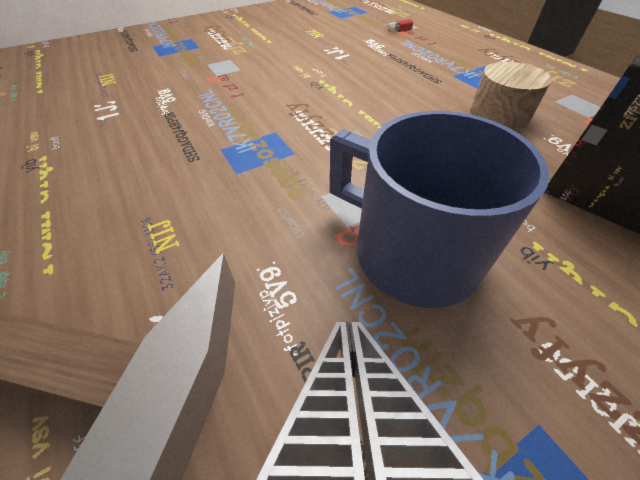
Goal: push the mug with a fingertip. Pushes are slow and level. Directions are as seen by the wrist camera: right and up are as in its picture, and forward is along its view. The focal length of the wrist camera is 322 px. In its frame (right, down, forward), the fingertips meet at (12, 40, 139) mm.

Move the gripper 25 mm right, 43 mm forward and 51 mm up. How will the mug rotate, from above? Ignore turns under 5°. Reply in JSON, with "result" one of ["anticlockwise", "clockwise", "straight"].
{"result": "clockwise"}

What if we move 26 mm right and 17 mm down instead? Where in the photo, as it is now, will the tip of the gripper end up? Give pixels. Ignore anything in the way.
(408, 373)

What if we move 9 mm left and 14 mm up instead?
(328, 302)

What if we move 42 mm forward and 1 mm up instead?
(341, 309)
